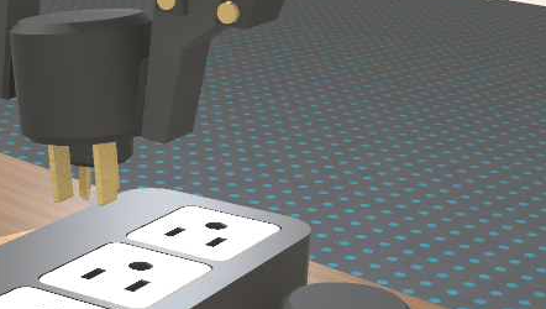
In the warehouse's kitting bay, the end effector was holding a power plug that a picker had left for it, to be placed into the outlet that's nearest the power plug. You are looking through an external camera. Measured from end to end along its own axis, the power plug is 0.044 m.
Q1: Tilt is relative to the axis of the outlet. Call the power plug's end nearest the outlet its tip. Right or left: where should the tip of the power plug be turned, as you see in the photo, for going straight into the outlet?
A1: left

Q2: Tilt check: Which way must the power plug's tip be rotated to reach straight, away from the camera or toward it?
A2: The tip must be rotated 5° away from the camera.

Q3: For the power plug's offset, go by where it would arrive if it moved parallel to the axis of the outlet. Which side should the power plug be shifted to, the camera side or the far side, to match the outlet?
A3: The camera side, 5.2 mm.

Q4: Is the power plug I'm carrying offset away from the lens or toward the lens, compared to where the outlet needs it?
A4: It's offset away from the lens.

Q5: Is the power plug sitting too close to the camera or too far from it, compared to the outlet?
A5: Too far

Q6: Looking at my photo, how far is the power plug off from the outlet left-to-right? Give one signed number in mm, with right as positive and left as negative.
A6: -7.7 mm

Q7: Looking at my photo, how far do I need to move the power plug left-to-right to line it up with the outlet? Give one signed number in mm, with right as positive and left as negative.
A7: +7.7 mm
